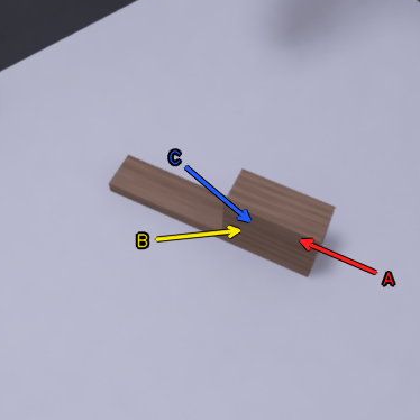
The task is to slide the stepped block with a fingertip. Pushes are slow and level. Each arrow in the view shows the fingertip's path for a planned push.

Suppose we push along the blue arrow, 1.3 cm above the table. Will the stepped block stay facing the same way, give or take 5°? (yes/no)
yes
